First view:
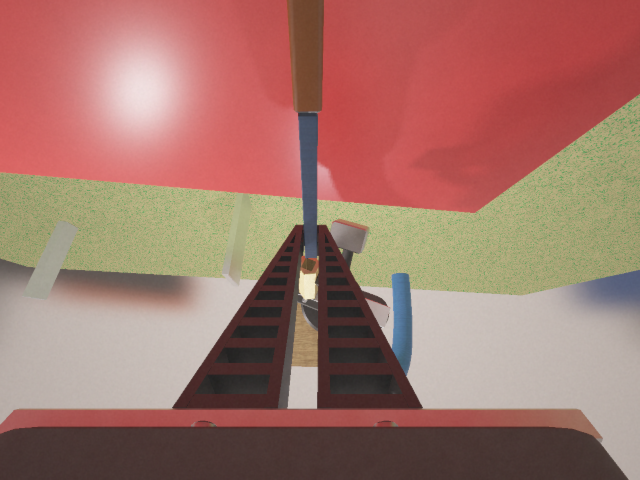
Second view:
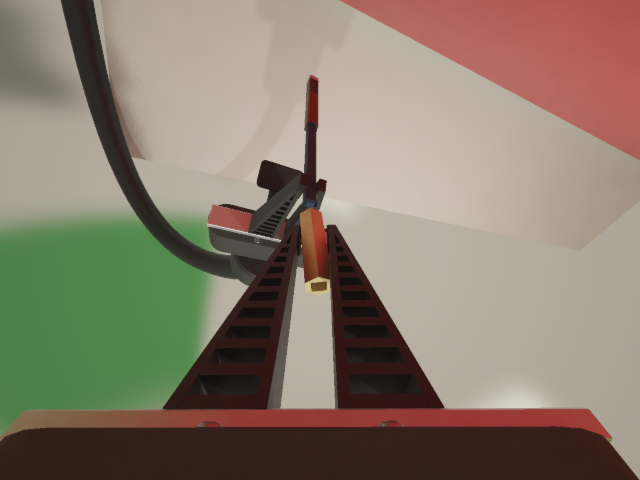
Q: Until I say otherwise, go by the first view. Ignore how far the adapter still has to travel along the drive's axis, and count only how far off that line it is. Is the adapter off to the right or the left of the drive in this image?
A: The left
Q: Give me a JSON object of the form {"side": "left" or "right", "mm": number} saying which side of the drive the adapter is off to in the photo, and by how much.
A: {"side": "left", "mm": 1.4}
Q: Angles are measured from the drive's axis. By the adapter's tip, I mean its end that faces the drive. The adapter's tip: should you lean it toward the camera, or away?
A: away
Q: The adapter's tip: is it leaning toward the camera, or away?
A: toward
